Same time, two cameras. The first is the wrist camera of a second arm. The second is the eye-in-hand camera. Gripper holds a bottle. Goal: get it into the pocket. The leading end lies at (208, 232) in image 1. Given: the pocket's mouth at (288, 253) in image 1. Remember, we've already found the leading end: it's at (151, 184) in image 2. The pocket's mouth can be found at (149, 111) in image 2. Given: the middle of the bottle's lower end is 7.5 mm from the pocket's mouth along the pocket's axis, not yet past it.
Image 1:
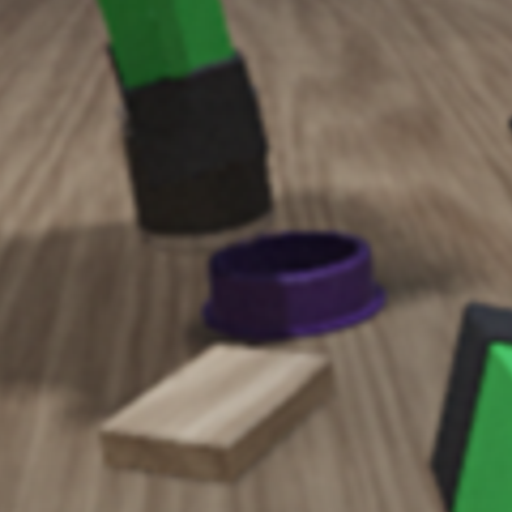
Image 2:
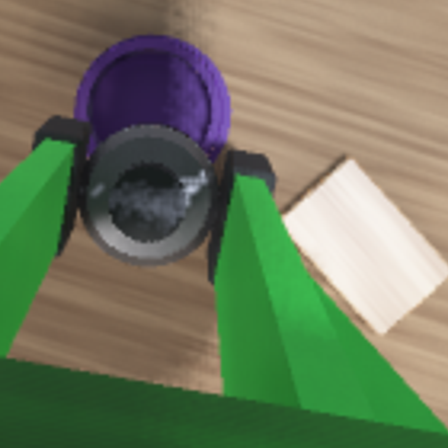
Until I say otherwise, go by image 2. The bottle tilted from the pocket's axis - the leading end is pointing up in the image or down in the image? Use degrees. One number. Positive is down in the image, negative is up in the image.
-3
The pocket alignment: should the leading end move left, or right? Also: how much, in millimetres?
Left, 1 mm
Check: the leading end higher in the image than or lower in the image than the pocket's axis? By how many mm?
Lower, 16 mm
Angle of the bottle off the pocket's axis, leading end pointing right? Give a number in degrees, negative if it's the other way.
-3
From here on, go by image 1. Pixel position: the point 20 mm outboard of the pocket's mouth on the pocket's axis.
(278, 153)
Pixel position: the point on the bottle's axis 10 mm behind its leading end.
(201, 183)
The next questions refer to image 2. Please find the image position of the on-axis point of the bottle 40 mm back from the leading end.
(147, 204)
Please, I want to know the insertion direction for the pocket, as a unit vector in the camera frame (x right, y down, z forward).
[0.01, -0.01, 1.00]
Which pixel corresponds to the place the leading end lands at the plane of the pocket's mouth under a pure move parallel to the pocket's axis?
(153, 183)
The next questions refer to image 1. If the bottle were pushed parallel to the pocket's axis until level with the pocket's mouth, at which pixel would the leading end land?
(213, 270)
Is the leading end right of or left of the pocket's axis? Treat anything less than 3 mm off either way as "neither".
Left
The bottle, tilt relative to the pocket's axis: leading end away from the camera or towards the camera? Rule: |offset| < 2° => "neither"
Away
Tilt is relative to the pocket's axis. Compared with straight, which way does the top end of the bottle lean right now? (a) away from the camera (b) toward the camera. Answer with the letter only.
b
